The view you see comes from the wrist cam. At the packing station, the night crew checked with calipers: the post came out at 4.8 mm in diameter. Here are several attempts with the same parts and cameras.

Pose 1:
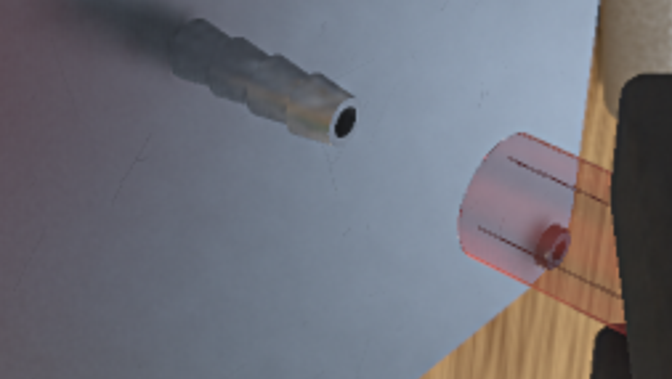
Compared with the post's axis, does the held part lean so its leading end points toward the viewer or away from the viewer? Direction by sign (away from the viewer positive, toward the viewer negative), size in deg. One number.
0

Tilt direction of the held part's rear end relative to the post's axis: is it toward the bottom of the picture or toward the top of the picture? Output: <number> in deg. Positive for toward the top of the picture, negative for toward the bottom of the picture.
0
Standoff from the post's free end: 13 mm

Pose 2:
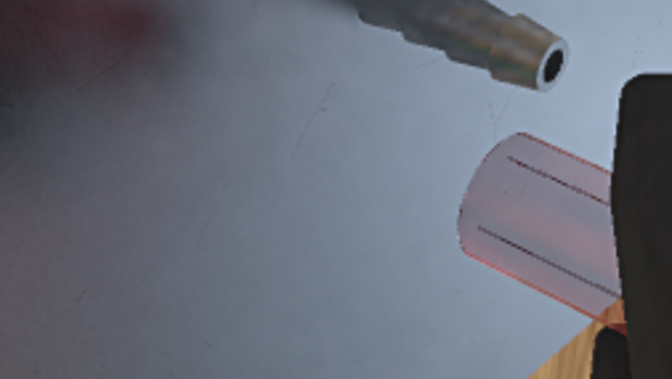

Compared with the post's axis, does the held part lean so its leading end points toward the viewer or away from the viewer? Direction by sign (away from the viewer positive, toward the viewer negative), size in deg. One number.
0

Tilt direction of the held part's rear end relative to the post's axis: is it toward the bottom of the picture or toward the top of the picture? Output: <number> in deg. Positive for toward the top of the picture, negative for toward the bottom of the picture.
0
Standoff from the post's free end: 0 mm

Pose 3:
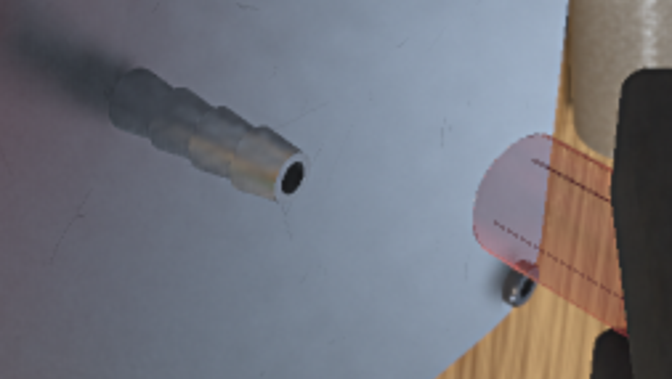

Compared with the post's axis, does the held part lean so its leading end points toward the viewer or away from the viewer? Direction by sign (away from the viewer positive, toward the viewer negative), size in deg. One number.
12

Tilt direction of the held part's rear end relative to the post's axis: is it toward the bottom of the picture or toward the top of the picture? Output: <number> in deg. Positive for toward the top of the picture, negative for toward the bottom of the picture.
-4
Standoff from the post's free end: 11 mm

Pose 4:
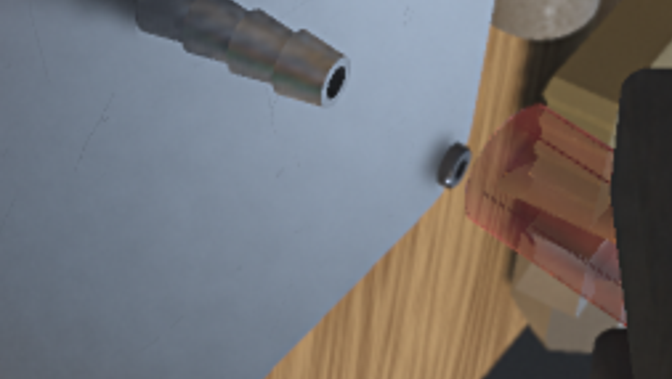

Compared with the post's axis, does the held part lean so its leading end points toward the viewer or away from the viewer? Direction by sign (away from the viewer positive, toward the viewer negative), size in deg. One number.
9

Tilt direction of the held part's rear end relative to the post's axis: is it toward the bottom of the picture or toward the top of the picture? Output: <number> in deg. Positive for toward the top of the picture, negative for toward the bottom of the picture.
-8
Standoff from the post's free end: 12 mm

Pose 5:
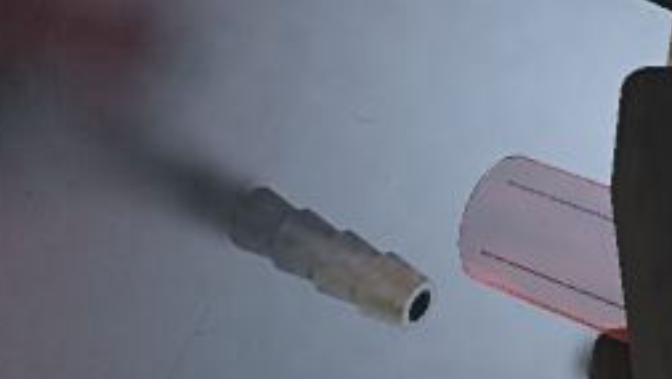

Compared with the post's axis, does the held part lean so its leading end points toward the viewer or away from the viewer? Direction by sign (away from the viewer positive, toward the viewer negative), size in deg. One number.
5

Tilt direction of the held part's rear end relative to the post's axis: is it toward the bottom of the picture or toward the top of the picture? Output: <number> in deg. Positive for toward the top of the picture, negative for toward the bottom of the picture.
4
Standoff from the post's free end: 1 mm

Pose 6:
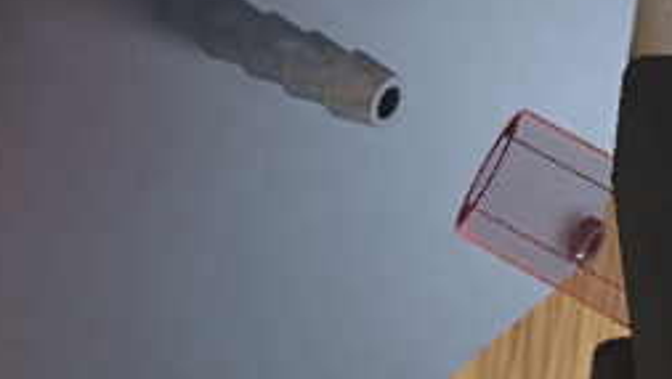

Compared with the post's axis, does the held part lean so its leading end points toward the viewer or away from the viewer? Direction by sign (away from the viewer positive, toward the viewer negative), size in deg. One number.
-20

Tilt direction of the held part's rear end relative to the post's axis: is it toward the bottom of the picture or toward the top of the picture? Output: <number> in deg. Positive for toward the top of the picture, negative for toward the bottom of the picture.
-3
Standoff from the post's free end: 9 mm

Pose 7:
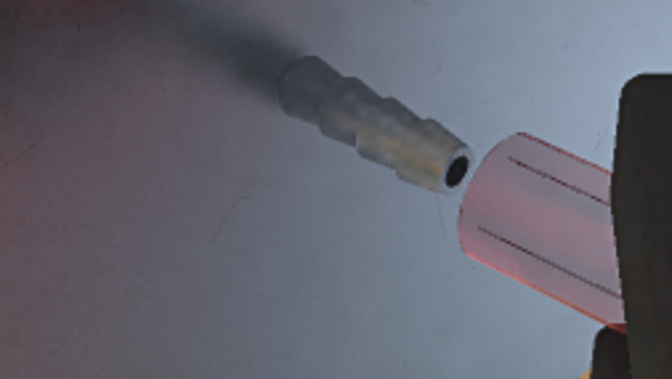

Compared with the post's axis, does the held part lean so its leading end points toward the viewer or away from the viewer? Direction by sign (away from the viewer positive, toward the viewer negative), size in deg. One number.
-3

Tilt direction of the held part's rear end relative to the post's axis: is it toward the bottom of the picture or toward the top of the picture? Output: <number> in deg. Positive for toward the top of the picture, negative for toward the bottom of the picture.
3
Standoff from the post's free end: 3 mm

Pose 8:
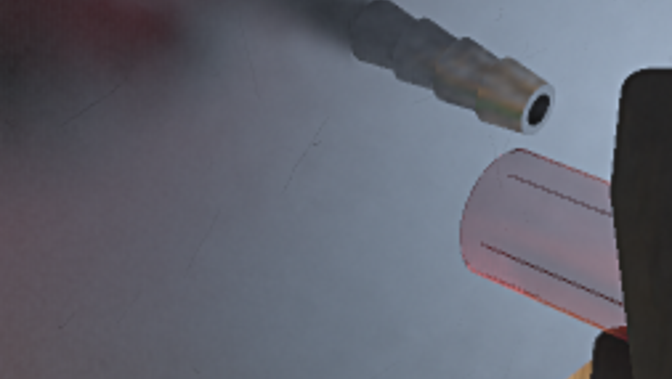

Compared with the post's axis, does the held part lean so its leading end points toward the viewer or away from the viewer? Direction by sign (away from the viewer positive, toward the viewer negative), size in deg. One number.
3

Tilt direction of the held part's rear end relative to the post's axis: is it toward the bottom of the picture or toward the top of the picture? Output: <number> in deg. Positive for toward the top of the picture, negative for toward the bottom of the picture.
5
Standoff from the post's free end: 1 mm
